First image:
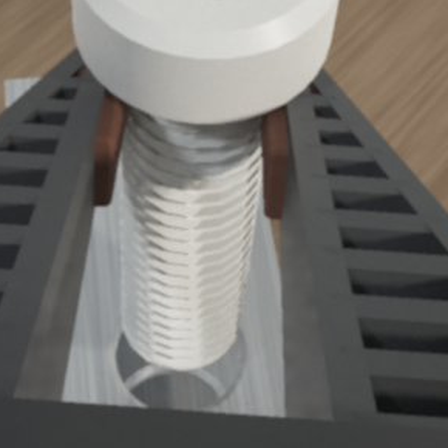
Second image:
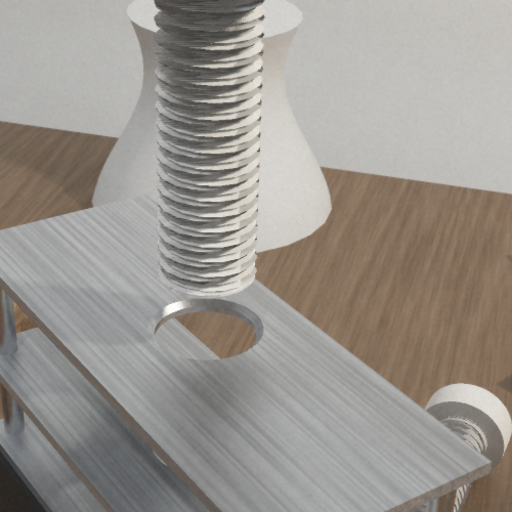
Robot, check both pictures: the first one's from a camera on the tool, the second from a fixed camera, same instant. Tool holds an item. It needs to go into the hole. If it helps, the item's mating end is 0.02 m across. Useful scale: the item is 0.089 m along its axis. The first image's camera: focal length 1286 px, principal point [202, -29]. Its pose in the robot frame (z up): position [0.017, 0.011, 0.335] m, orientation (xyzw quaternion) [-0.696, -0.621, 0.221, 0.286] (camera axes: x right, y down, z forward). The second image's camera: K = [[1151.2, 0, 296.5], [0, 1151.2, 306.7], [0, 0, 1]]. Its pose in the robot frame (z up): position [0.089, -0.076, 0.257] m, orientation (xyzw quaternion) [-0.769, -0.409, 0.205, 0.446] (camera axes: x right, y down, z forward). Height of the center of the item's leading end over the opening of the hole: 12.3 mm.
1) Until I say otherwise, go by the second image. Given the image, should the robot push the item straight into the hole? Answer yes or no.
Yes. It's lined up and straight, so slide it straight in.
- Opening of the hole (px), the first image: [177, 350]
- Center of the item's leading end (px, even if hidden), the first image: [181, 315]
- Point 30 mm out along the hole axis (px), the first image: [184, 261]
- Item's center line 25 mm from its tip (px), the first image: [186, 236]
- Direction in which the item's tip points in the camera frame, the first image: [-0.05, 0.67, 0.74]
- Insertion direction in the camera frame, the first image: [-0.05, 0.67, 0.74]
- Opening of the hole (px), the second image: [206, 327]
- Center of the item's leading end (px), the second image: [207, 275]
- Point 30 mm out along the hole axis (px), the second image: [207, 195]
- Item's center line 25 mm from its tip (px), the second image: [208, 159]
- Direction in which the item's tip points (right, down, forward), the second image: [-0.05, 0.85, 0.52]
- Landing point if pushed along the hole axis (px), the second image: [206, 327]
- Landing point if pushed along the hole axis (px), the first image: [178, 349]
